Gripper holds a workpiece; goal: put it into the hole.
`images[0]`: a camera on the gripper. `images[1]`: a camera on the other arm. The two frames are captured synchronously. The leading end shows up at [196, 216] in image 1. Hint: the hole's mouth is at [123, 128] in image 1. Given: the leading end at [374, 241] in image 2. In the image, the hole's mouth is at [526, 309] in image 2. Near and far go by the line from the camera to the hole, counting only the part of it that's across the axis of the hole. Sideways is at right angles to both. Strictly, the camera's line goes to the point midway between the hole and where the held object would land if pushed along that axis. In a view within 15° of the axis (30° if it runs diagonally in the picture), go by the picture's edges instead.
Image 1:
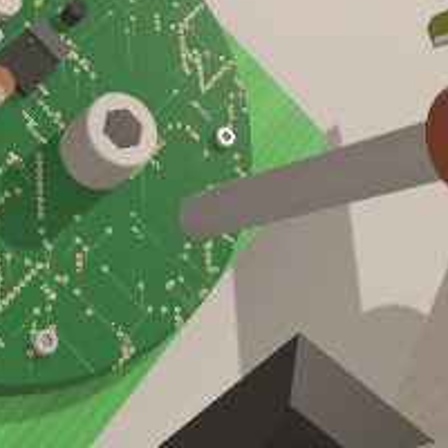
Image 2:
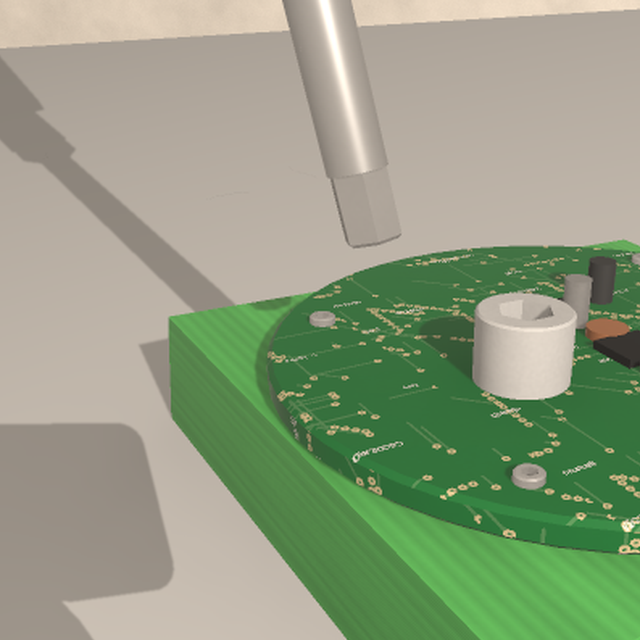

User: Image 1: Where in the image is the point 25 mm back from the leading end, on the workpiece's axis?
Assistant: [263, 197]

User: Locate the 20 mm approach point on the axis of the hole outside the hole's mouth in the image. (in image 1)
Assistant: [172, 84]

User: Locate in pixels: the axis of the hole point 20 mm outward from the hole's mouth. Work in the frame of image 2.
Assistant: [535, 178]

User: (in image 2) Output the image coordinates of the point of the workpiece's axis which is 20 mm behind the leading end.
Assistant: [339, 95]

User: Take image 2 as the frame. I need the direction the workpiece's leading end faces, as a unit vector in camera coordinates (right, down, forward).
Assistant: [0.18, 0.90, 0.39]

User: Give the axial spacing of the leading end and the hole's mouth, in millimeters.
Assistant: 10.8

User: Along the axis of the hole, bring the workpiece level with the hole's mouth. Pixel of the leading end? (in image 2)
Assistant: [375, 312]

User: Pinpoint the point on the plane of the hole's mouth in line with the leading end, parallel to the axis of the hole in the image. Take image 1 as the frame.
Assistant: [168, 237]

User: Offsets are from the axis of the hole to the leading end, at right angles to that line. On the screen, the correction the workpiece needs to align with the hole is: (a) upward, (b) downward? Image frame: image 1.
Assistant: (a) upward

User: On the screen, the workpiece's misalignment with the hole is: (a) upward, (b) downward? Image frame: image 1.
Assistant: (b) downward

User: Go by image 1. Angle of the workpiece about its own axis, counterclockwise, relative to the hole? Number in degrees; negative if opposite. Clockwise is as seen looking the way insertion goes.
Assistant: 12

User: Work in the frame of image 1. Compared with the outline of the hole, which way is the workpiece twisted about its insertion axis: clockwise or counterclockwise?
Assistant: It's twisted counterclockwise.

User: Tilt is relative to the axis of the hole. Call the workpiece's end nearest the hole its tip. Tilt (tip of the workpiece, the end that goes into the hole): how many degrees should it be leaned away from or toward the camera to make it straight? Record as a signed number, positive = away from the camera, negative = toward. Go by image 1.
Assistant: -11°

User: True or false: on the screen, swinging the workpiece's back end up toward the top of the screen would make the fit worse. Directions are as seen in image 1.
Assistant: False

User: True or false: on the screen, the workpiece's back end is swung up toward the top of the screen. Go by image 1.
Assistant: False

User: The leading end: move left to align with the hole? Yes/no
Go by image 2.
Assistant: No

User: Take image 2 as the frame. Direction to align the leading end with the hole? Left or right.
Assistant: Right
